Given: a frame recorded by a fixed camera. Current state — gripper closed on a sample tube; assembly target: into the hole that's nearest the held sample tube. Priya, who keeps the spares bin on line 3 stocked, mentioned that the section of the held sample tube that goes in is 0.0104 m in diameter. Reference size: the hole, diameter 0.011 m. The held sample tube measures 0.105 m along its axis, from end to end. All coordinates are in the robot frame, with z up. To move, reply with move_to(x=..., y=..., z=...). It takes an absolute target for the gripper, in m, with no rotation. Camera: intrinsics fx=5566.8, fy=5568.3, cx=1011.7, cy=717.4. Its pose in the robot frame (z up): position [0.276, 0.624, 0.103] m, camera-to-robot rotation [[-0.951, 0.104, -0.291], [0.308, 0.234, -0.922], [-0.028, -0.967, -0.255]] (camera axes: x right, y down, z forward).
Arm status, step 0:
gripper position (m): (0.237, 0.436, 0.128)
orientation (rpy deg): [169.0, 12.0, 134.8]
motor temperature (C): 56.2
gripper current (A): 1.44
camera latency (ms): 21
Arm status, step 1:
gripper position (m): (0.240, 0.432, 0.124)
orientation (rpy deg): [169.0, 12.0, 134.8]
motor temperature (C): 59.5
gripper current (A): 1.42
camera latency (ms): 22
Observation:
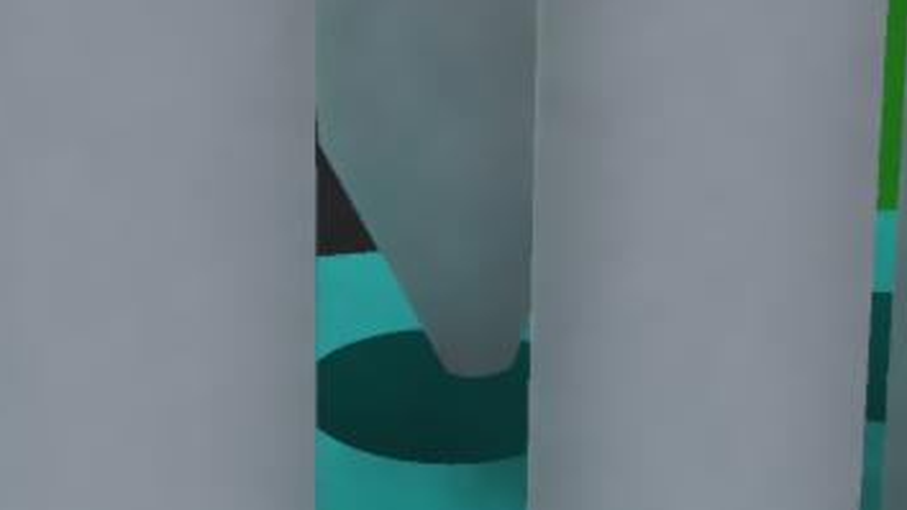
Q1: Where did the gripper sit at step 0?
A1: (0.237, 0.436, 0.128)

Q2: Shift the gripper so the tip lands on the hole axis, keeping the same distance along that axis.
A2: move_to(x=0.242, y=0.434, z=0.124)

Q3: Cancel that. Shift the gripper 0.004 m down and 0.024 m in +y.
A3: move_to(x=0.240, y=0.456, z=0.120)

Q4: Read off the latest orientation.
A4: [169.0, 12.0, 134.8]
